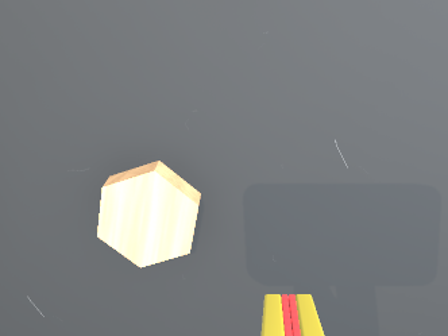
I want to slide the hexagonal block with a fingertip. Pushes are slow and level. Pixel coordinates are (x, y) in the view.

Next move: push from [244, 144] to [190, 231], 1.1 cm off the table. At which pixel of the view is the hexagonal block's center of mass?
[149, 214]

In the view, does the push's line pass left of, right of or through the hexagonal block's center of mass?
Right of it

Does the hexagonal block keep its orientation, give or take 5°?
No
